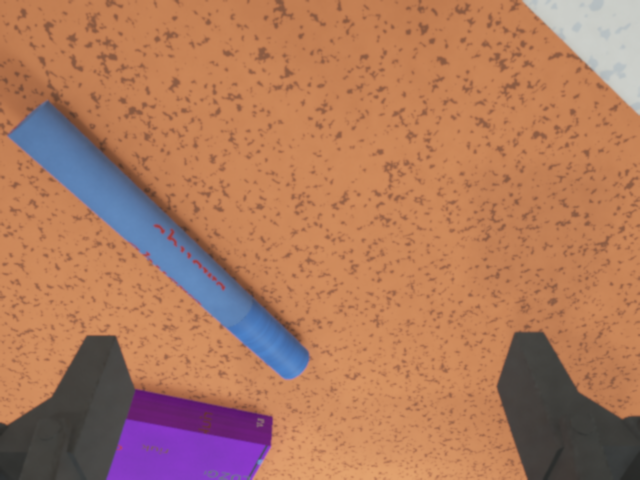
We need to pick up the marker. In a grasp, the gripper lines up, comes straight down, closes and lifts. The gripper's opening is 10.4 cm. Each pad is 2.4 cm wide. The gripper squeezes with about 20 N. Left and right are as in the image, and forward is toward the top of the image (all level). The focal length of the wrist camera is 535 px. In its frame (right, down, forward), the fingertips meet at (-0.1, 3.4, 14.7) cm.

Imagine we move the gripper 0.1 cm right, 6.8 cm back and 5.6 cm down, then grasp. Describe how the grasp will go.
It slips out as the fingers close.

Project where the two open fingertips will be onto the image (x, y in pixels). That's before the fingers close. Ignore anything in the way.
(199, 360) and (437, 358)
